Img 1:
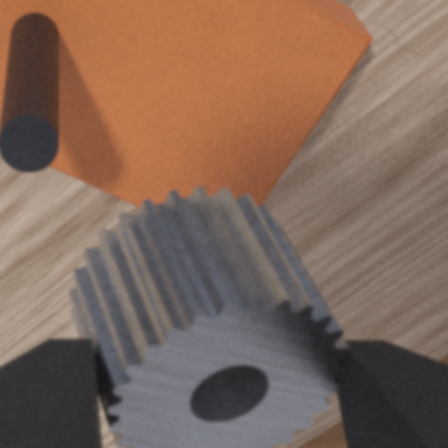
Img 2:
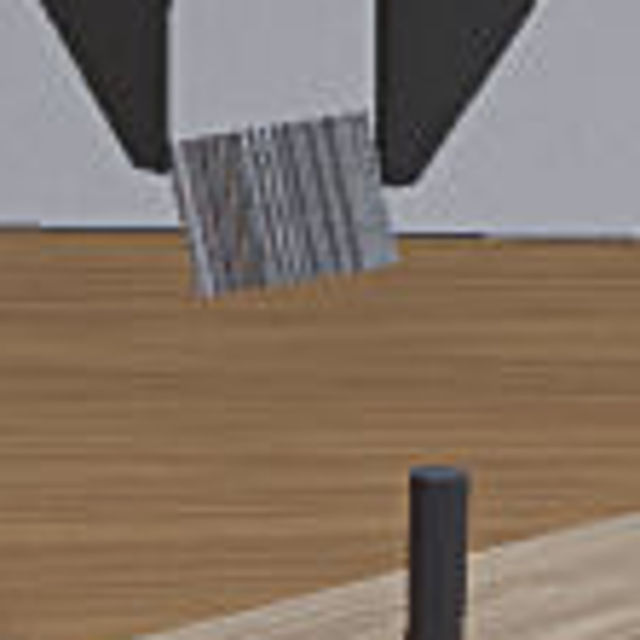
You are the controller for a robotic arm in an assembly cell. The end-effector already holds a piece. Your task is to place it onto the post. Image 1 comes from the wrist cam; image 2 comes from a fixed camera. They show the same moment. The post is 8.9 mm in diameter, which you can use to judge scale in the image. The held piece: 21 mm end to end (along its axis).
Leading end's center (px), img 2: x=298, y=278

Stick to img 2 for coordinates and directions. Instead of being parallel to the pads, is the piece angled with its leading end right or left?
Right
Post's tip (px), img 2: x=439, y=472

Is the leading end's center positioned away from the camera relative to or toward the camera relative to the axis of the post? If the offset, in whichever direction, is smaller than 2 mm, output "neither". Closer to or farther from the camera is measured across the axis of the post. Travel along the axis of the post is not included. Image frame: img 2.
Away
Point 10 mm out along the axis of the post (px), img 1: x=26, y=174
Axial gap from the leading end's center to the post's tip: 25 mm
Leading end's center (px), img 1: x=178, y=280
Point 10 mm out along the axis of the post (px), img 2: x=442, y=404

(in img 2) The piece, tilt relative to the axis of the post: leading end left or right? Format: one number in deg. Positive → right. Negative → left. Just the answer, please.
+13

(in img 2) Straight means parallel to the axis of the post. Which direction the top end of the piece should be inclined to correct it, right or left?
It should be inclined to the right.
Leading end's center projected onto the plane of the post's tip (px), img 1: x=162, y=192
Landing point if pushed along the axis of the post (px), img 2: x=296, y=456
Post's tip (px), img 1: x=28, y=144

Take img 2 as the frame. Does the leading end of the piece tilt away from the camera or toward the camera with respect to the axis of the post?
Toward

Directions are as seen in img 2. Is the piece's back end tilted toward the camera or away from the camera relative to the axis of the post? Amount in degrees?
Away, 8°

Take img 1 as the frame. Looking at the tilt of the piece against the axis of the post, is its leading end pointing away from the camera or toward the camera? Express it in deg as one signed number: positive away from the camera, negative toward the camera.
-11

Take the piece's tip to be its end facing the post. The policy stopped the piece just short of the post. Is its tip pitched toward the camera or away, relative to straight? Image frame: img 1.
Its tip is pitched toward the camera.

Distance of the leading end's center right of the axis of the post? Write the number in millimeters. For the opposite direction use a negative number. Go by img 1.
+19

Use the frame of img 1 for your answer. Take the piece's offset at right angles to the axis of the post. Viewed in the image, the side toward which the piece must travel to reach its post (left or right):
Left
